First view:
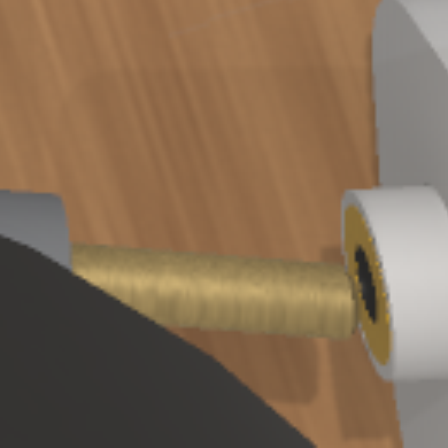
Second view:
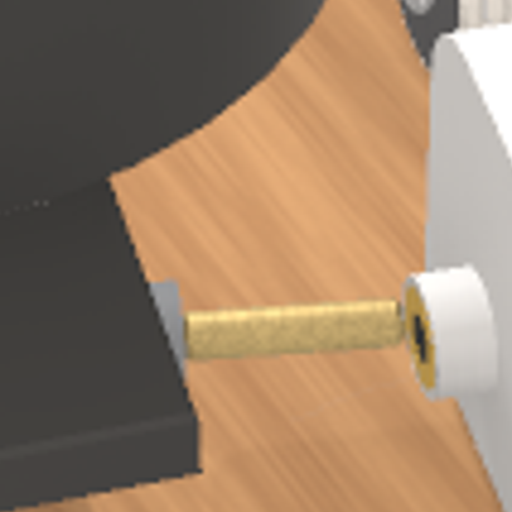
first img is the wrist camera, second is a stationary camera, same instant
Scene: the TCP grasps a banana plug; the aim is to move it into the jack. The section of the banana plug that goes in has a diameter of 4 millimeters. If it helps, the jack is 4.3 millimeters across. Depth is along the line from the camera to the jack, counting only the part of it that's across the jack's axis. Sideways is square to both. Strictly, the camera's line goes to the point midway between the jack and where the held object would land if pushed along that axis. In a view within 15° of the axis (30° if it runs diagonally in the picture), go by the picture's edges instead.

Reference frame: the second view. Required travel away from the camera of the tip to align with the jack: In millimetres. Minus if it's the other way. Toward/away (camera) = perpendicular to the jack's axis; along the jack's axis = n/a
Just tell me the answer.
1

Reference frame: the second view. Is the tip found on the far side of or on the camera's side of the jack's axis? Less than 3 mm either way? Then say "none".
none

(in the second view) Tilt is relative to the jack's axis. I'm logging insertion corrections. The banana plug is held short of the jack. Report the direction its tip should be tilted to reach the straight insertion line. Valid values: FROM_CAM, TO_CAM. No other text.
FROM_CAM

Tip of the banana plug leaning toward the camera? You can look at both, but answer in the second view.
Yes

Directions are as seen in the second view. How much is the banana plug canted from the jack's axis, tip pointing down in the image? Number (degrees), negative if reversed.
6

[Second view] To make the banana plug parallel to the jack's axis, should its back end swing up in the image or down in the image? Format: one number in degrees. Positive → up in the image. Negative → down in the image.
-6
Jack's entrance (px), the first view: [366, 283]
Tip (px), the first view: [352, 302]
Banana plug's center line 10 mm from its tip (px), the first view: [189, 289]
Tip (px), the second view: [402, 321]
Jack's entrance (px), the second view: [420, 338]
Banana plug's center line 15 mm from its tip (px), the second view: [216, 334]
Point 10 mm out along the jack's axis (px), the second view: [300, 358]
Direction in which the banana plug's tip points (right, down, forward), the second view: [1.00, -0.07, 0.02]
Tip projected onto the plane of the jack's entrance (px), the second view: [420, 318]
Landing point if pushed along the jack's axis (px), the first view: [376, 301]
